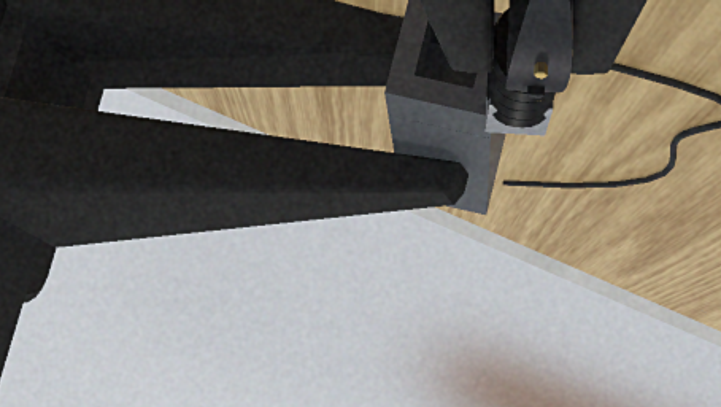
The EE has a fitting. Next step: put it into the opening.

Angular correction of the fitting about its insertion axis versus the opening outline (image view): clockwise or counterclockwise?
clockwise

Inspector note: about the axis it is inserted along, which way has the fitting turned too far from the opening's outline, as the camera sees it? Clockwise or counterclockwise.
counterclockwise

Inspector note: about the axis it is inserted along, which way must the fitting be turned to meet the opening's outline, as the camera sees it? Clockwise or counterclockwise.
clockwise

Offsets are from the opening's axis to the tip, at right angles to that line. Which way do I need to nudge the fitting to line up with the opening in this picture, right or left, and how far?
Left, 9.5 mm

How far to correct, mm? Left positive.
9.5 mm

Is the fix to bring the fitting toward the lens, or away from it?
Away from the lens, 7.9 mm.

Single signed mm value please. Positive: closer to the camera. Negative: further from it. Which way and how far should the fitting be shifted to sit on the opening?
-7.9

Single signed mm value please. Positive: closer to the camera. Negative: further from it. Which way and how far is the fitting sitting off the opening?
7.9

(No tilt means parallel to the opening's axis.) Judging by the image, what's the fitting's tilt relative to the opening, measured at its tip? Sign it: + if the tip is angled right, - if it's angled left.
-3°

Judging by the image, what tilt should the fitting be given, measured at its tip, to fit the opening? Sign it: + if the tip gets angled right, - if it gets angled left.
3°

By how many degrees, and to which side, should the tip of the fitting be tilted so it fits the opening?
3° to the right
